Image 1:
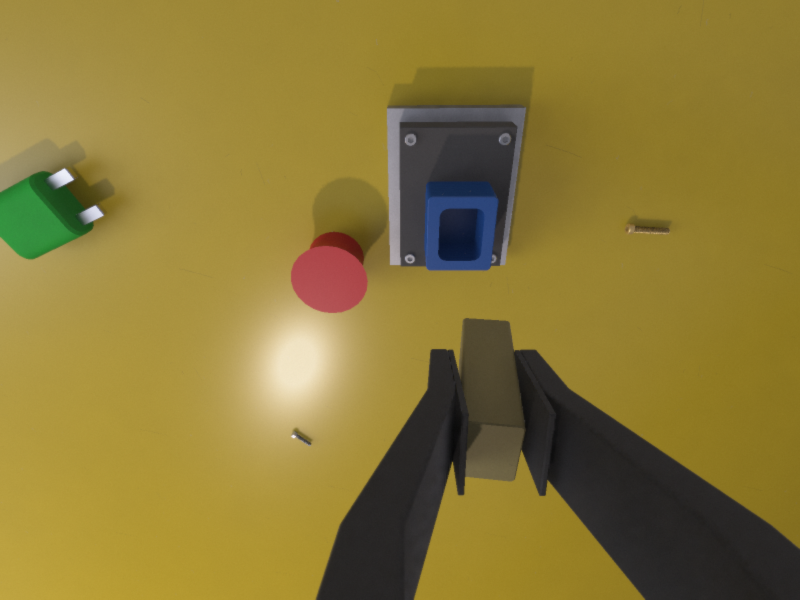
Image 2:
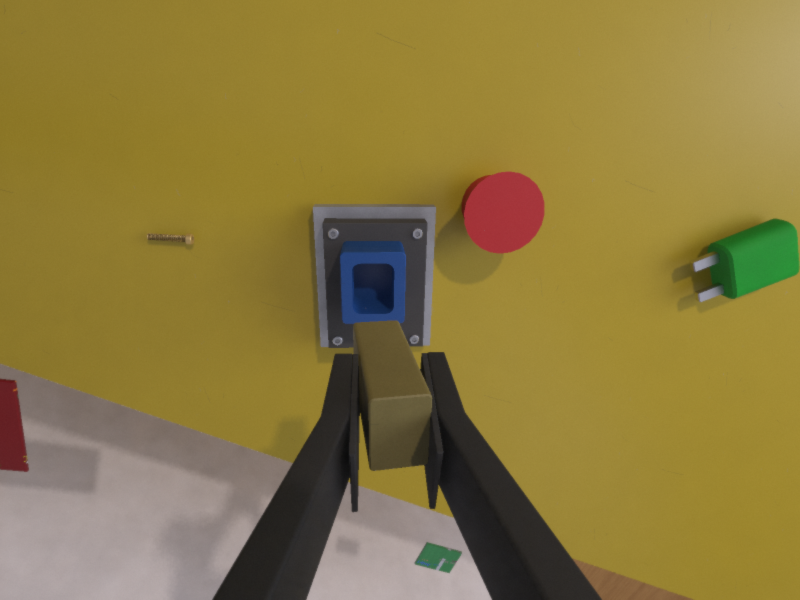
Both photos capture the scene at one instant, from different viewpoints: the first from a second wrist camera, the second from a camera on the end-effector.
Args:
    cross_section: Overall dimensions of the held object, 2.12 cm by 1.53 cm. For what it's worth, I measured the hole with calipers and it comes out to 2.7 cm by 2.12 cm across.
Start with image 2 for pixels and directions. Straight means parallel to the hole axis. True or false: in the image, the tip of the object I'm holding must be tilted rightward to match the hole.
True

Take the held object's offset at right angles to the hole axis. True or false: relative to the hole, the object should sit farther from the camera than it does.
True
